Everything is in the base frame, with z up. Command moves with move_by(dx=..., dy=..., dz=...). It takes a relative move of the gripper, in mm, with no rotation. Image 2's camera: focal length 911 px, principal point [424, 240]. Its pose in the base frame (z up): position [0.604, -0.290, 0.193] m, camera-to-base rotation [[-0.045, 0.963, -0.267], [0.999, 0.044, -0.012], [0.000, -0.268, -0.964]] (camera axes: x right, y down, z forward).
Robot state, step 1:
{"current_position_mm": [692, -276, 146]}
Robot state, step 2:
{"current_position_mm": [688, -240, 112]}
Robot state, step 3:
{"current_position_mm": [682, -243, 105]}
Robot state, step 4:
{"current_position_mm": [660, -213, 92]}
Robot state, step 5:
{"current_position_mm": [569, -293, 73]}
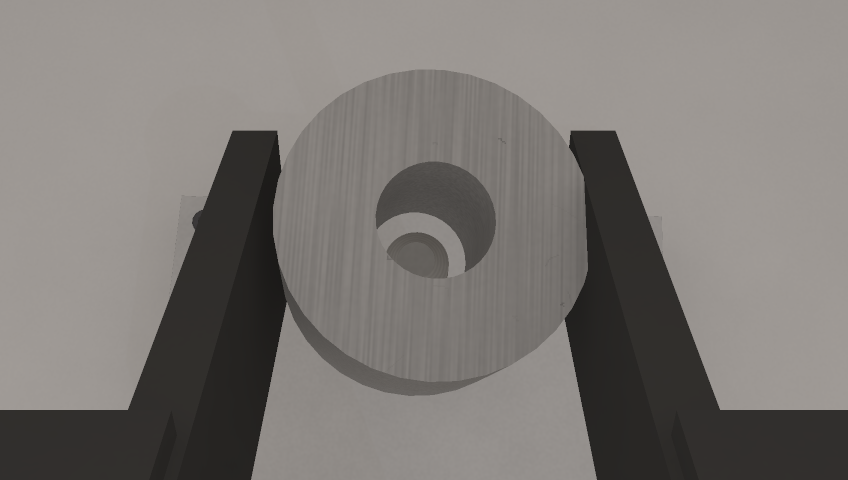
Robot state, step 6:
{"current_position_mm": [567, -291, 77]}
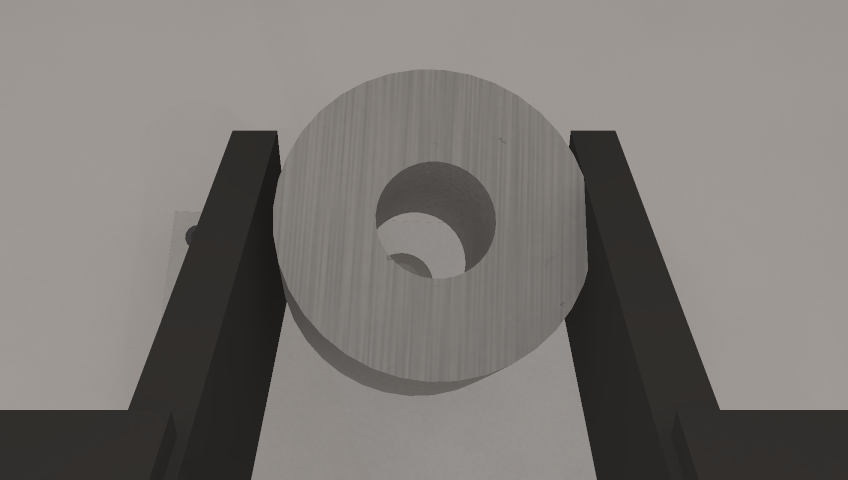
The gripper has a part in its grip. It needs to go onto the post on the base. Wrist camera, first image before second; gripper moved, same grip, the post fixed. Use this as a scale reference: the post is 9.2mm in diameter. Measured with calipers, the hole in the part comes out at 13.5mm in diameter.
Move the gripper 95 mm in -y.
move_by(dx=0, dy=-95, dz=0)
